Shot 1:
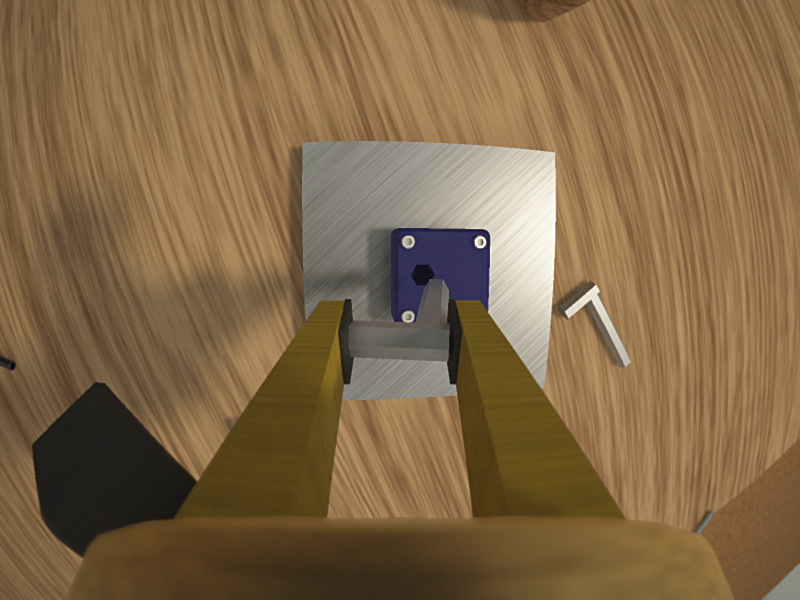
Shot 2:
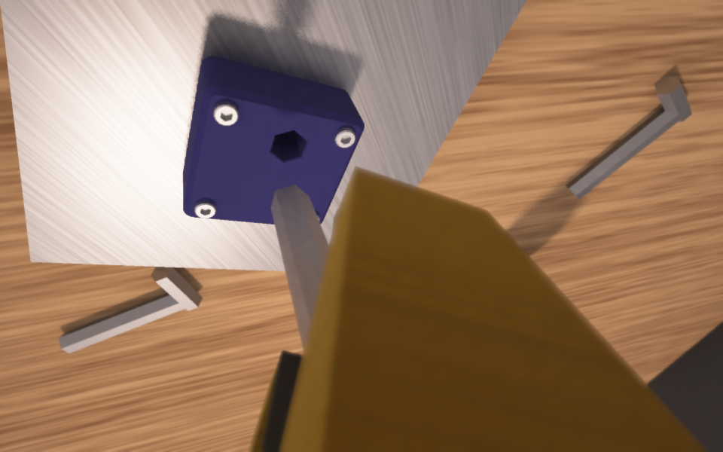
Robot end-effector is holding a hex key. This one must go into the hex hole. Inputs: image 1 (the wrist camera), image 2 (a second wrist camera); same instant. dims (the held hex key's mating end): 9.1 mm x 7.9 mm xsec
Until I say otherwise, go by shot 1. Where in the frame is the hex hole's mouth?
(422, 274)
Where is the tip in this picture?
(436, 289)
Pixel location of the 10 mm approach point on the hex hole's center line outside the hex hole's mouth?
(426, 277)
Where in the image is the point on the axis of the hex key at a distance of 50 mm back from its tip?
(430, 336)
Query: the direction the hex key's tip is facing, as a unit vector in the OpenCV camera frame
[0.12, -0.26, 0.96]
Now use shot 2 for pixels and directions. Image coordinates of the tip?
(289, 201)
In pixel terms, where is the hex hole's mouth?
(289, 146)
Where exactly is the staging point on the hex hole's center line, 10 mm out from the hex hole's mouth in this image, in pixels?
(295, 169)
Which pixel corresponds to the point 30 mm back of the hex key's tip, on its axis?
(314, 280)
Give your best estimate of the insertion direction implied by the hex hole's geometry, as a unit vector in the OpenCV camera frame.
[-0.28, -0.69, 0.67]
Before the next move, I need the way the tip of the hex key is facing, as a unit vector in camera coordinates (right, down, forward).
[-0.28, -0.51, 0.81]
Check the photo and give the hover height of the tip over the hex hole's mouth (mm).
20.4 mm
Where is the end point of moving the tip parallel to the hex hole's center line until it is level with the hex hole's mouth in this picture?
(276, 150)
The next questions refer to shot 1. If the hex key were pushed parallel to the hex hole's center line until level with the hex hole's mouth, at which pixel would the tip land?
(426, 281)
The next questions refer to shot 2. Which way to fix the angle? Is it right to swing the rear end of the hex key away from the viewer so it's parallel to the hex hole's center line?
yes
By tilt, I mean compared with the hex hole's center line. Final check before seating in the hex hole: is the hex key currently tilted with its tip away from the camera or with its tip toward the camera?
It is tilted with its tip 13.5° away from the camera.
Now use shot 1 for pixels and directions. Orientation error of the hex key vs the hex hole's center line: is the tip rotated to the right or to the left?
right
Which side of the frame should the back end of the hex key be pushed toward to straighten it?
Right
